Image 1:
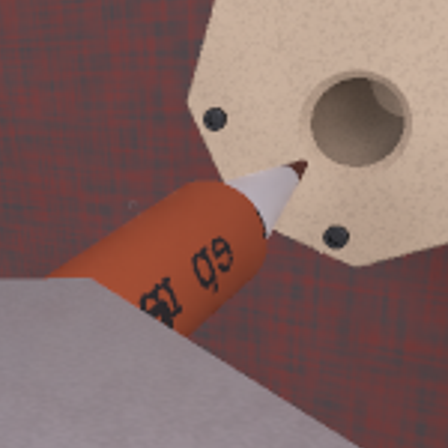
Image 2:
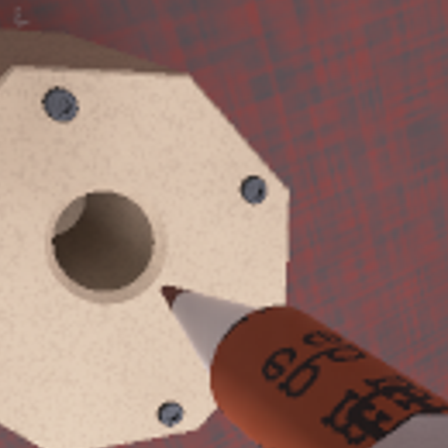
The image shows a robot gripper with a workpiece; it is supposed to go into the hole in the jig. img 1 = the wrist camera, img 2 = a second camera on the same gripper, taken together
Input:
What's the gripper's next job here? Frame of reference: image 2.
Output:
It's lined up and straight, so slide it straight in.
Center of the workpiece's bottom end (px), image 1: (303, 164)
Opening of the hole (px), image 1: (352, 126)
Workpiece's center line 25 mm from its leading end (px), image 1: (245, 209)
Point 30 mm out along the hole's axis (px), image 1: (298, 169)
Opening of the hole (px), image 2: (108, 245)
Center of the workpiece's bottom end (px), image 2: (166, 290)
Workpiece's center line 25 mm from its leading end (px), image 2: (231, 339)
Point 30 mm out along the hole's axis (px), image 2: (170, 292)
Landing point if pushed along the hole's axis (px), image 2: (109, 246)
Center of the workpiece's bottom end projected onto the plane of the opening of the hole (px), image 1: (353, 124)
